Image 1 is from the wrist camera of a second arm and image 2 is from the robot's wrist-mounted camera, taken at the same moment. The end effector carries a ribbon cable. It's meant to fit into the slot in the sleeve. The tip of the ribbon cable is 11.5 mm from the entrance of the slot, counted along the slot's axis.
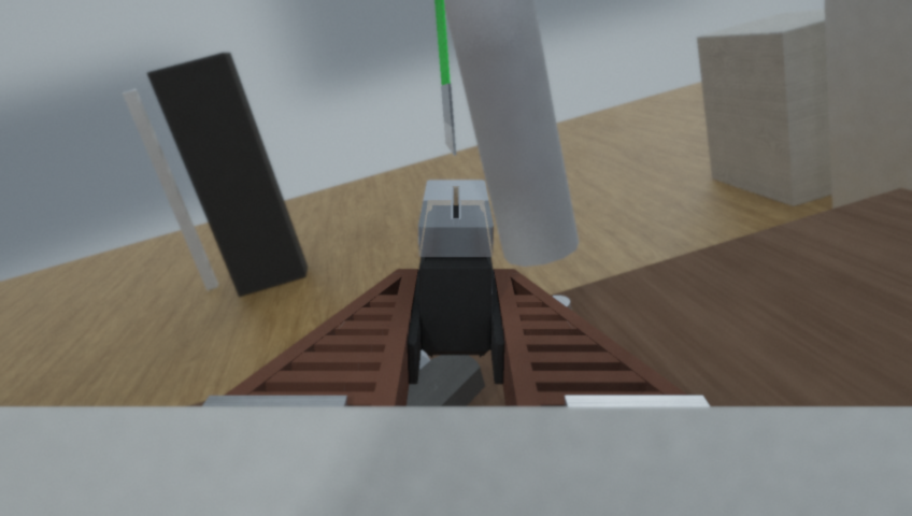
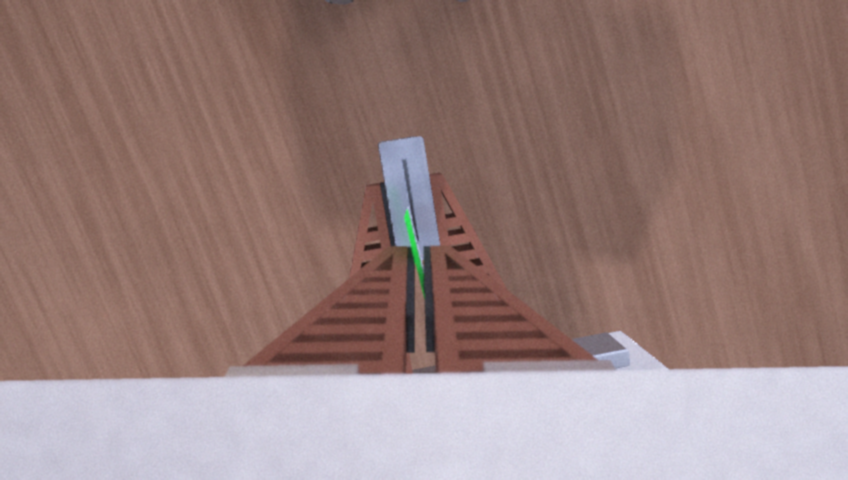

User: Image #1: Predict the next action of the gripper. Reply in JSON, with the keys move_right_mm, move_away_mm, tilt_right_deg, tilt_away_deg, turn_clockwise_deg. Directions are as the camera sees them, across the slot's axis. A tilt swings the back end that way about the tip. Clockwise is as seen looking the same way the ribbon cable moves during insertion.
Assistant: {"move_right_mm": 0.9, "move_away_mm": 11.1, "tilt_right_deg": 4, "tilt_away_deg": -5, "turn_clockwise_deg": 4}
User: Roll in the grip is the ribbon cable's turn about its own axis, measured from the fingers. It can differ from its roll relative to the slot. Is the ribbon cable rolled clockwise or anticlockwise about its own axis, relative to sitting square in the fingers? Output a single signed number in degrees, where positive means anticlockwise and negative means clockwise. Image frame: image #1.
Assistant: +13
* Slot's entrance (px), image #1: (455, 200)
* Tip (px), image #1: (450, 148)
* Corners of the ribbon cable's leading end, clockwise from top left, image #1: (445, 144), (448, 143), (456, 154), (453, 155)
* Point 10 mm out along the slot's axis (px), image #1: (455, 146)
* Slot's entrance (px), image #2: (411, 201)
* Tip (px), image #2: (418, 248)
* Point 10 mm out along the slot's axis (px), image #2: (414, 205)
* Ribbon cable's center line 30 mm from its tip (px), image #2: (418, 266)
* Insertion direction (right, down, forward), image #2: [-0.10, -0.18, 0.98]
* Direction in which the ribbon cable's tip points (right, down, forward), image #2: [-0.01, -0.11, 0.99]
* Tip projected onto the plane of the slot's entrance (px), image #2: (414, 240)
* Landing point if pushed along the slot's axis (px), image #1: (450, 217)
